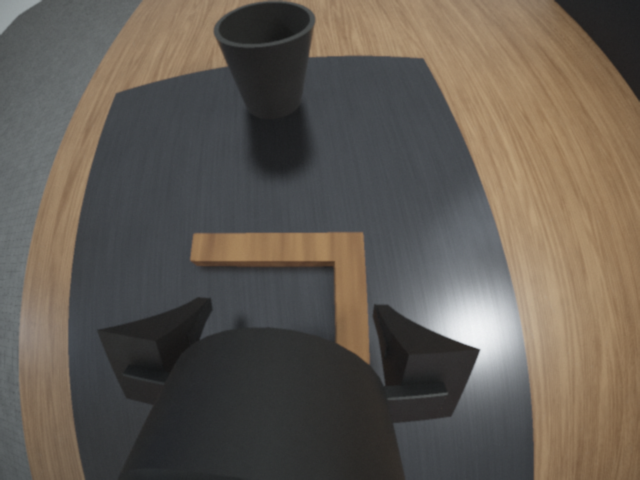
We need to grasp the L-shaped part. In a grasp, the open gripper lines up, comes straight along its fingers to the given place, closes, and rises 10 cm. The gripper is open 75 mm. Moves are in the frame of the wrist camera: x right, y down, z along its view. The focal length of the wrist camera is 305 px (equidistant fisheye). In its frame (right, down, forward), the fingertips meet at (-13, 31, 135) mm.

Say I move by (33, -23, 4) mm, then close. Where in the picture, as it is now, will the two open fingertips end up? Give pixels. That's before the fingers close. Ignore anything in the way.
(281, 254) and (438, 258)

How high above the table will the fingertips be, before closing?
42 mm

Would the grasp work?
No.
